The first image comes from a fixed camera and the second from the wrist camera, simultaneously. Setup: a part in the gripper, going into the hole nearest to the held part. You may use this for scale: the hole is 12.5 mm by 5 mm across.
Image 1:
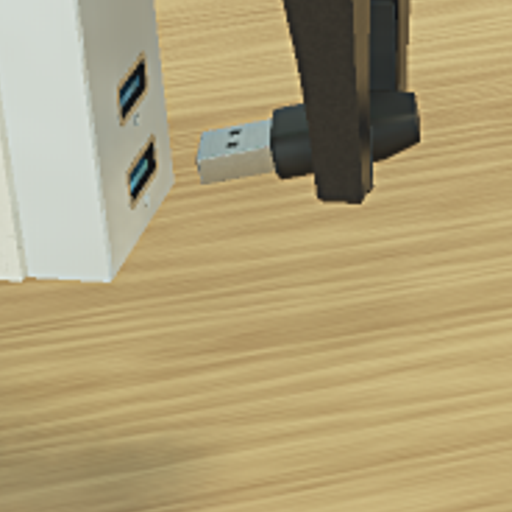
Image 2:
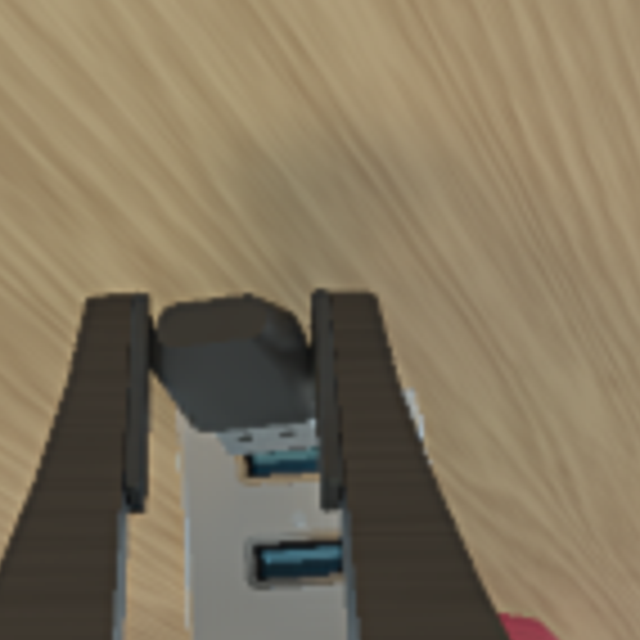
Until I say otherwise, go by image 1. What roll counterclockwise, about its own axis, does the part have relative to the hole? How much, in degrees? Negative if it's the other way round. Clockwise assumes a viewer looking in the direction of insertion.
-4
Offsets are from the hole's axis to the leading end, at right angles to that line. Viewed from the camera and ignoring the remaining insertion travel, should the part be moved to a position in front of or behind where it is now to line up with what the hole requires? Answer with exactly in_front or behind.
in_front
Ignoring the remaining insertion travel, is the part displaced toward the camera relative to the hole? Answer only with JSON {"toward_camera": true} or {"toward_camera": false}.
{"toward_camera": false}
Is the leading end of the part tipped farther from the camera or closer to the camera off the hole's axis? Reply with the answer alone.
Closer
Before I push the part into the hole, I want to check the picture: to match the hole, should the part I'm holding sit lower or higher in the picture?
lower
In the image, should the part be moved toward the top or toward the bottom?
Bottom
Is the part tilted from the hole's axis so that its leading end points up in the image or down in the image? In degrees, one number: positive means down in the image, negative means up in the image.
13
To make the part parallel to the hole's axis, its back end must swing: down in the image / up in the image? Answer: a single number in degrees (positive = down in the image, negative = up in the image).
13
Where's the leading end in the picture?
[201, 158]
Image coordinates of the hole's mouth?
[142, 171]
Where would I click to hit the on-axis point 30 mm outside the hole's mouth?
[326, 180]
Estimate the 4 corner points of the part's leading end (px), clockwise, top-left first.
[201, 131], [207, 157], [202, 186], [195, 159]
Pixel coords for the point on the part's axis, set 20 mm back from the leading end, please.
[325, 134]
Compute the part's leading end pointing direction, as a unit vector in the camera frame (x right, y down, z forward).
[-0.98, 0.17, 0.13]
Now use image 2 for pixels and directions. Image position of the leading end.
[274, 434]
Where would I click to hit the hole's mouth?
[291, 458]
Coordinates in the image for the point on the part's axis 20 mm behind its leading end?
[240, 374]
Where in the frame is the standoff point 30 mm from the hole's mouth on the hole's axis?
[298, 330]
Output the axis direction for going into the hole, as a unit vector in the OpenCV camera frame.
[0.02, 0.64, 0.77]
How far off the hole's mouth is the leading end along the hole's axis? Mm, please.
9 mm
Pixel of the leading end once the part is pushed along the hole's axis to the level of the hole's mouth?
[273, 469]
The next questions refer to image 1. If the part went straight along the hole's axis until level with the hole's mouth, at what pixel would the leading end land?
[146, 155]
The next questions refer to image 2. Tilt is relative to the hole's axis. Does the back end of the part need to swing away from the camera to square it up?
Yes
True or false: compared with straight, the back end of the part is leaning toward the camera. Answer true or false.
true
